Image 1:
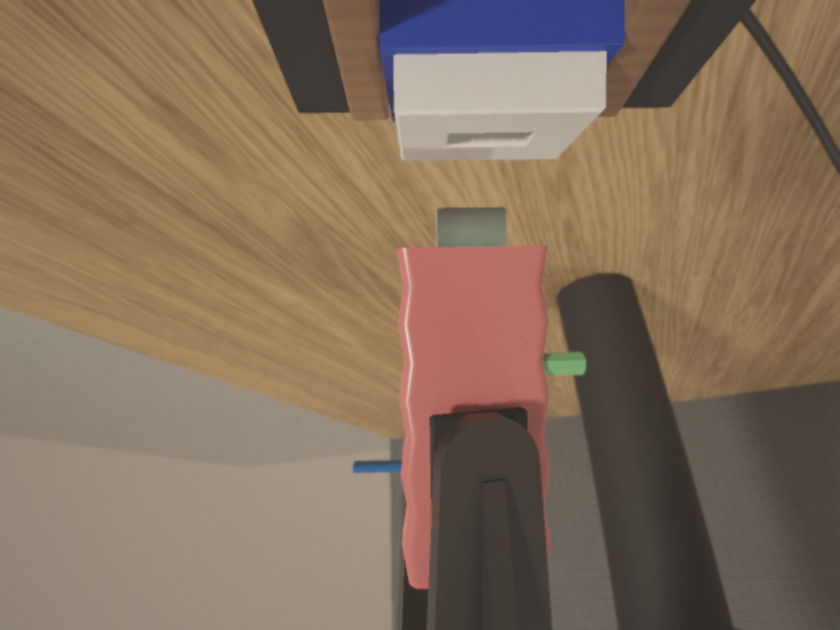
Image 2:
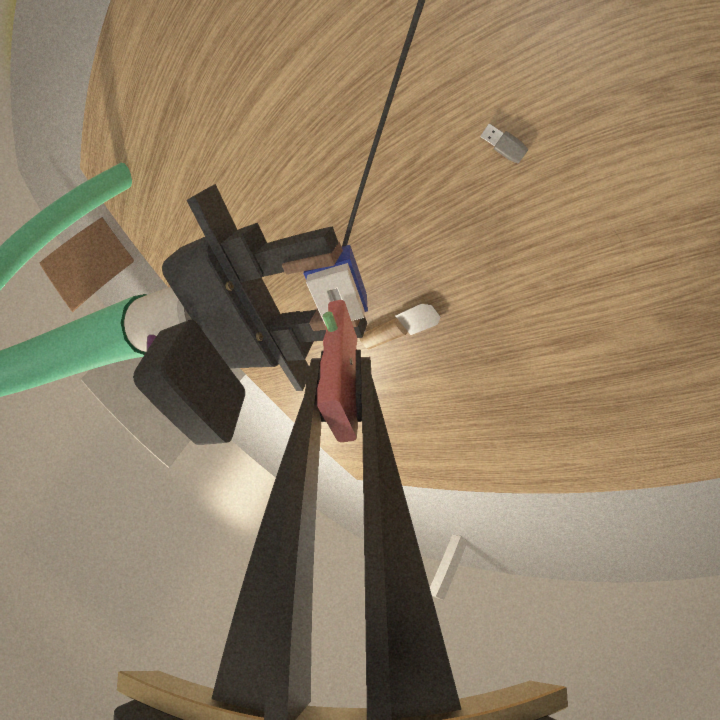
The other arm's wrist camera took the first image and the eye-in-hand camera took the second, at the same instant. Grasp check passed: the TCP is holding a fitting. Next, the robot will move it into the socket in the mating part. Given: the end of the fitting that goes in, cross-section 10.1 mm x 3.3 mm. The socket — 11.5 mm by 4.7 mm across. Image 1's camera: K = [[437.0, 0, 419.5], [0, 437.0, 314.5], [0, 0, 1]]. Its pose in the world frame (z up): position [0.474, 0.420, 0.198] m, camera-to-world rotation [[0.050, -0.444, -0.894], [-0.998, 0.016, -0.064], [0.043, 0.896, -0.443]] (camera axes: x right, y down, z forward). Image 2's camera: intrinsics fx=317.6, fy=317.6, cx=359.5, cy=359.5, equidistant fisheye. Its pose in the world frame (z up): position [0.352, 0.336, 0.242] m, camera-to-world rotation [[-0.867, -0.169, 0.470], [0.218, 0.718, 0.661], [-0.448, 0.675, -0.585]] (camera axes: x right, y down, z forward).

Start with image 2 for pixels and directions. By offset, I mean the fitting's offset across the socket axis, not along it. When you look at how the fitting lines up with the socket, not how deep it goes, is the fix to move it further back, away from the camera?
No
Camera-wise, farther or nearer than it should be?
Farther
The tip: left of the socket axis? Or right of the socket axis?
Right
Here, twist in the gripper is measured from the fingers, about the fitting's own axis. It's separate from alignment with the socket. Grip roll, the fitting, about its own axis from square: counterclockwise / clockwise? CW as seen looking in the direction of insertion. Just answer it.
Counterclockwise
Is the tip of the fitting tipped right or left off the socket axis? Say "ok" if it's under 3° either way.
ok
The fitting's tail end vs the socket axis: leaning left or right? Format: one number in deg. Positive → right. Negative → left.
-1
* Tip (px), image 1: [469, 209]
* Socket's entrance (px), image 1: [488, 140]
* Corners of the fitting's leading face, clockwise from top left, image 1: [438, 207], [504, 206], [499, 211], [437, 212]
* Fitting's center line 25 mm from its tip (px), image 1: [472, 376]
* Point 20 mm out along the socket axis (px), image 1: [489, 281]
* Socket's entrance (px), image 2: [336, 300]
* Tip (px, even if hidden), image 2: [343, 314]
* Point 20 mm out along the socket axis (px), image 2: [334, 327]
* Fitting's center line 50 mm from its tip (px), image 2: [338, 409]
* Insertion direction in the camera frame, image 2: [-0.02, -0.67, 0.74]
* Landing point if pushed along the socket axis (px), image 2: [344, 303]
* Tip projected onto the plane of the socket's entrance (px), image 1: [469, 147]
